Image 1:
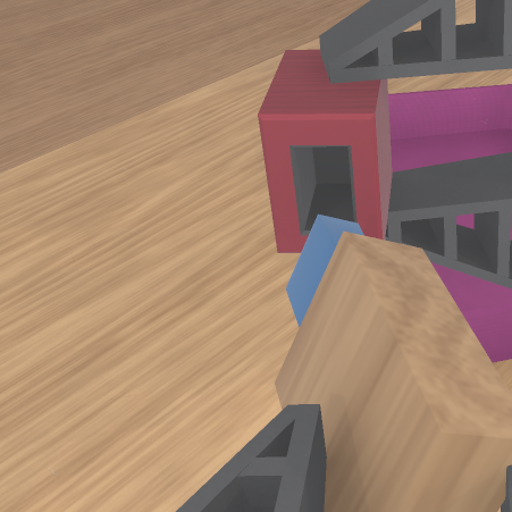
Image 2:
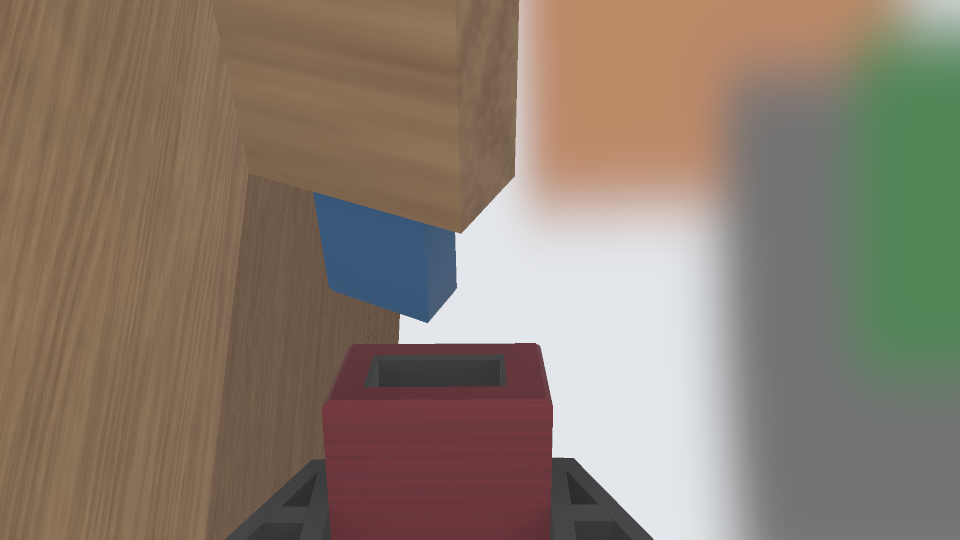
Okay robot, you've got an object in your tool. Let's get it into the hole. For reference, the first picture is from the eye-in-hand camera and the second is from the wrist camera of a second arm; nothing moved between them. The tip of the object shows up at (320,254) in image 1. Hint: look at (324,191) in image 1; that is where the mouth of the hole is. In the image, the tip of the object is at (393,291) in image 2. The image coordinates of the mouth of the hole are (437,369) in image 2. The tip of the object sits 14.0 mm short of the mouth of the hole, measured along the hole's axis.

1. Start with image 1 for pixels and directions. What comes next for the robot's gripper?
Tilt the object's tail end 20° left and 6° to the far side, pivoting on its leading end. Turn it 27° counterclockwise, as seen from its tail end. Shift the object 2.1 mm left and 6.5 mm to the near side. Then push it straight in.
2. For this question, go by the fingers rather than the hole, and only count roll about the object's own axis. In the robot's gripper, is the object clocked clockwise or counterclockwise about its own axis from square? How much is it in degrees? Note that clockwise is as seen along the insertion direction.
Clockwise, 27°
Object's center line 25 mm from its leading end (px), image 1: (352,327)
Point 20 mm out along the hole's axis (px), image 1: (312,243)
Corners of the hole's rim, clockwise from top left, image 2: (377,356), (499,355), (501,384), (368,385)
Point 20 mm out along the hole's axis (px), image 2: (434,255)
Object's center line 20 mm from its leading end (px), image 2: (382,185)
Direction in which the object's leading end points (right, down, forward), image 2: [0.01, 0.80, 0.60]
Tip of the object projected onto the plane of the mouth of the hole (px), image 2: (396,370)
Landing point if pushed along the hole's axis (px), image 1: (328,217)
